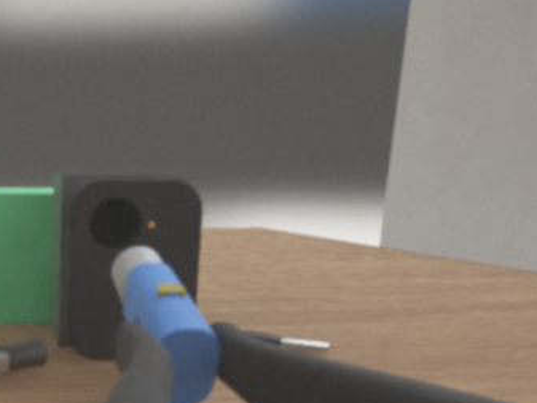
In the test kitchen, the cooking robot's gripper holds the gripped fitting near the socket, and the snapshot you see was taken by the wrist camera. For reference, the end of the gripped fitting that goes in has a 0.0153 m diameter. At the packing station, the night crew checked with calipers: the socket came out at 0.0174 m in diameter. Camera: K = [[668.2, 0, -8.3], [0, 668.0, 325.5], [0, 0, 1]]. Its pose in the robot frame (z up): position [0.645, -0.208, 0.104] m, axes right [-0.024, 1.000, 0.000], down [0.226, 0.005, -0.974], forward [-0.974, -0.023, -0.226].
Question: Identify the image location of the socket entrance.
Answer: [115, 224]
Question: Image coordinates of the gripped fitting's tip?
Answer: [136, 269]
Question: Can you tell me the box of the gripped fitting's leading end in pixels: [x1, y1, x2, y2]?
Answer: [112, 247, 160, 290]
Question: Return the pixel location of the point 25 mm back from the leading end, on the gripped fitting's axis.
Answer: [154, 306]
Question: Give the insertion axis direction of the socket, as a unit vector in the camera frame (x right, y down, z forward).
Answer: [0.00, -0.23, 0.97]
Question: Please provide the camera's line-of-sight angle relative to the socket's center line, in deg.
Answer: 11°
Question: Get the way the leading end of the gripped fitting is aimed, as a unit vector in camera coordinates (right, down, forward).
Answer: [0.00, -0.48, 0.88]
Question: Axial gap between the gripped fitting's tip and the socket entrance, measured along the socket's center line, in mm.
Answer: Can't tell exactly from nearly end-on: about 5 to 29 mm. A look from the side would settle it.
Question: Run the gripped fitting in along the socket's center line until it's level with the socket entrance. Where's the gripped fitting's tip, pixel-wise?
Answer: [123, 260]
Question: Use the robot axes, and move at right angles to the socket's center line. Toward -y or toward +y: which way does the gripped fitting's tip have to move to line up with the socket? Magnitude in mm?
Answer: -y, 3.2 mm
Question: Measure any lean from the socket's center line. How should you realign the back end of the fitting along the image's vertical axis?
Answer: Tilt it up
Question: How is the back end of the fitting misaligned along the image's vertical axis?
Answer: Tilted down
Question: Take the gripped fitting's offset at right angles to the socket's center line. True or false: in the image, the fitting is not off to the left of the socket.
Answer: True
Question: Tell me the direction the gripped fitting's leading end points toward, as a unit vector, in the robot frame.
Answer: [-0.96, -0.03, 0.27]
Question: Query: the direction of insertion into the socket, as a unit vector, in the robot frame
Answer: [-1.00, -0.02, 0.00]
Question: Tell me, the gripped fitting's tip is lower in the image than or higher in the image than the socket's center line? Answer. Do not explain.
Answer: lower
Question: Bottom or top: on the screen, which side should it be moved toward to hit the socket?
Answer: top
